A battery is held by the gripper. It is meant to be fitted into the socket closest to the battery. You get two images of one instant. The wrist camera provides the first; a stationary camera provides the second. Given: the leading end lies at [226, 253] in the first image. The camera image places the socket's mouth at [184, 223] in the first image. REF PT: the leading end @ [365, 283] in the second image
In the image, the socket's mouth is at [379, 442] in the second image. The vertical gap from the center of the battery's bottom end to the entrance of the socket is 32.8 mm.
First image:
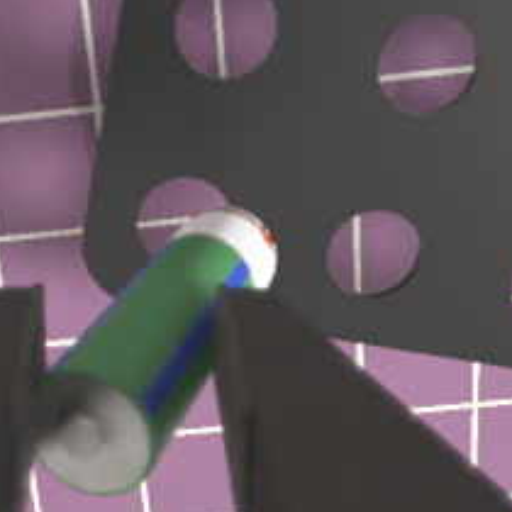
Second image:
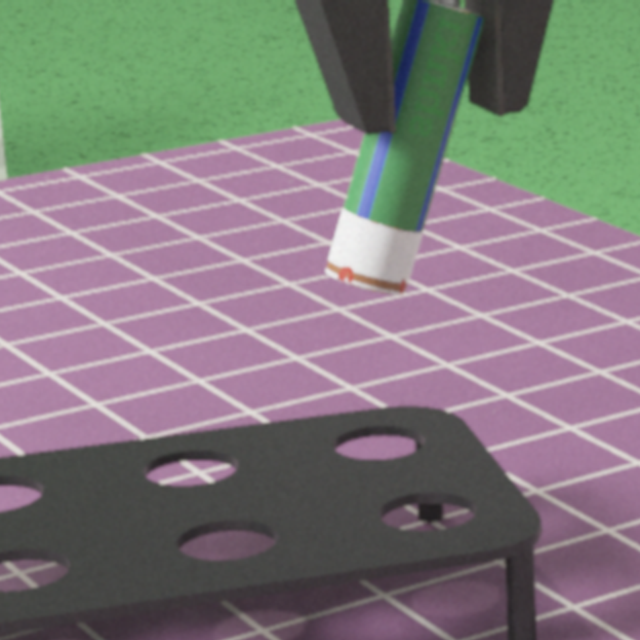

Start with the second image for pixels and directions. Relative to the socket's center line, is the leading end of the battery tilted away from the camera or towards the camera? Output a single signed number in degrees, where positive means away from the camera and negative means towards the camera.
-9.3
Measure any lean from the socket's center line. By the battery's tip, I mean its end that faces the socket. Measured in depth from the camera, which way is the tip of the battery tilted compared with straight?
Toward the camera
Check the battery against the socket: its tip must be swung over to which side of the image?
Right
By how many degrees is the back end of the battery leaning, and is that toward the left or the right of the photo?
18.7°, toward the right.
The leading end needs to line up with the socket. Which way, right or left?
Right
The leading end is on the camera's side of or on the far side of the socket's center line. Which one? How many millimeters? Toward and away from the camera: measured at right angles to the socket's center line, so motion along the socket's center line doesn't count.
Camera's side, 8 mm
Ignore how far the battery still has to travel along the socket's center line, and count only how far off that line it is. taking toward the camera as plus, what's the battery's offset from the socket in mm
+8 mm
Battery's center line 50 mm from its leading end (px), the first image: [87, 435]
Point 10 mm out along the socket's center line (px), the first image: [188, 243]
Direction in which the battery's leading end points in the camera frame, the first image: [0.36, -0.35, 0.87]
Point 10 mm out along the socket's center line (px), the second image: [376, 390]
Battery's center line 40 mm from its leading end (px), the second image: [428, 60]
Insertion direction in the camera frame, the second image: [0.02, 0.93, 0.37]
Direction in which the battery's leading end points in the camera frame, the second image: [-0.29, 0.94, 0.18]
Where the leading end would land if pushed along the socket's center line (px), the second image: [374, 459]
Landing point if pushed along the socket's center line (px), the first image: [209, 184]
